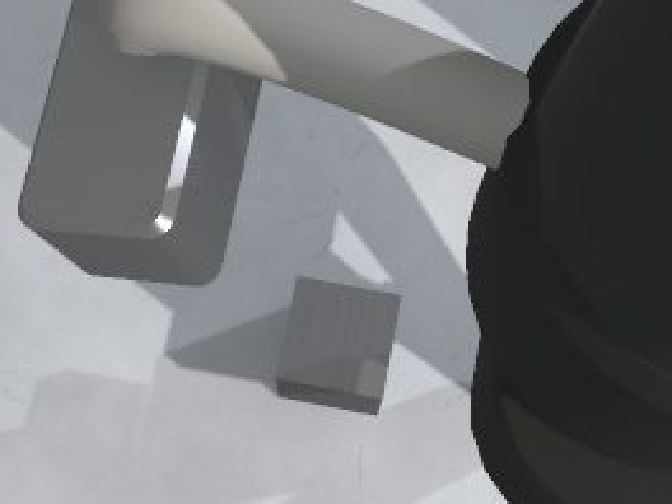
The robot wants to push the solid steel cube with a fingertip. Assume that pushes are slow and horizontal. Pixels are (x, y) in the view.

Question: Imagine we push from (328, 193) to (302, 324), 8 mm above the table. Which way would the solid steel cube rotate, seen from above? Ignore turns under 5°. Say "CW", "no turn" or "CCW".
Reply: CCW
